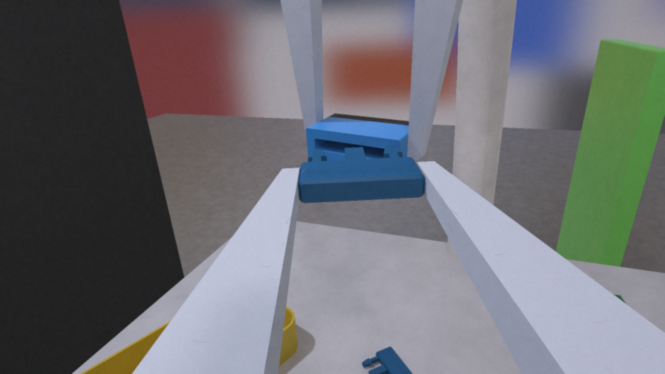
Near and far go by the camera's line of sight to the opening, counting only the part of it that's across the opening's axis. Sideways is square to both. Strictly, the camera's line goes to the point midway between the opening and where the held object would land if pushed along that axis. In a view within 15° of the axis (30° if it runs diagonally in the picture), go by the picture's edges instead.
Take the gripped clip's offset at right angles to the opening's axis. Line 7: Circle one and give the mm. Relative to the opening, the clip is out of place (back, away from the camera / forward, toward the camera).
Forward, toward the camera, 7 mm

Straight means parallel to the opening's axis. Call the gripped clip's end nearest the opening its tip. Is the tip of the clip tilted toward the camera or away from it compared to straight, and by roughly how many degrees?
Away from the camera, 27°

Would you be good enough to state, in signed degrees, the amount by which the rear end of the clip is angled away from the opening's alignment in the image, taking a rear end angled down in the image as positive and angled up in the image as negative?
+17°

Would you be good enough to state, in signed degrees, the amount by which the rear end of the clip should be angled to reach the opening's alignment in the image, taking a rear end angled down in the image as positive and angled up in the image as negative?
-17°

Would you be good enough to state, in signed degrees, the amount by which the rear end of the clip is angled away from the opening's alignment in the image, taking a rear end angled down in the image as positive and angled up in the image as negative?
+17°
